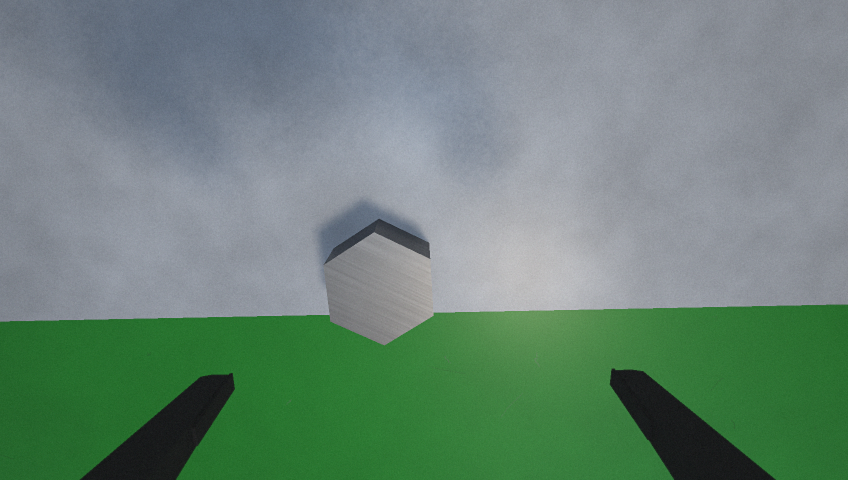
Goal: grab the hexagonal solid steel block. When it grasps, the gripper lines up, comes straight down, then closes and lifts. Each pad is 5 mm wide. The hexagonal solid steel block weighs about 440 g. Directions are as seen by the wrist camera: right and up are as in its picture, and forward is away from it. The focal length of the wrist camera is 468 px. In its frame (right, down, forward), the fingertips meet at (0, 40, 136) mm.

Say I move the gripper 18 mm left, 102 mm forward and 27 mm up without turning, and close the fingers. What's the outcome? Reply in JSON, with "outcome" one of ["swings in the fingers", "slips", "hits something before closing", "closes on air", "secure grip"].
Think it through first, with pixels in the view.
Open fingertips: (279, 267) and (494, 265)
Their height above the table: 6 mm
Way in: clear.
The fingers overlap it by 20 mm from their tips.
Width at the pads: 49 mm
Once gripped, the pads press on it head-on.
Weight: about 440 g
Center of mass: (381, 280), 5 mm horizontally from the middle of where it's gripped
The pads can hold that.
Answer: {"outcome": "secure grip"}

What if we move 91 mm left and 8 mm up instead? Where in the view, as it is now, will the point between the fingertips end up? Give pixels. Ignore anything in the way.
(110, 351)

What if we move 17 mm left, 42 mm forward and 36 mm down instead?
(376, 442)

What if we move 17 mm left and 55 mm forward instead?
(381, 338)

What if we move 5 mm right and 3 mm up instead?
(440, 367)
